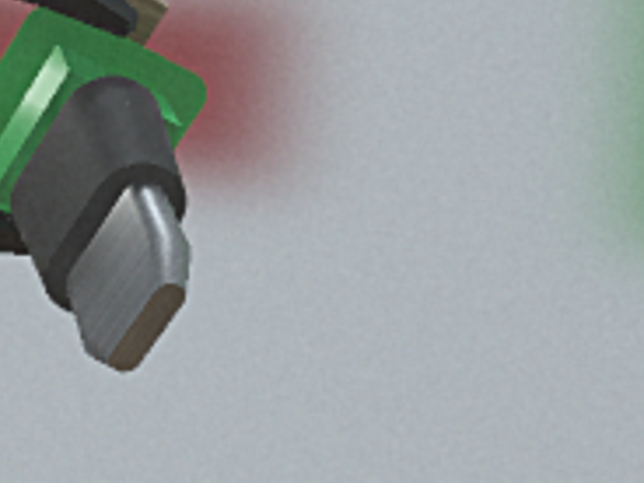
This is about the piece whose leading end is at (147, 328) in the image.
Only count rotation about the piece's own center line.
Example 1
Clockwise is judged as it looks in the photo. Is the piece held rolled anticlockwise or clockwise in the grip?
Clockwise
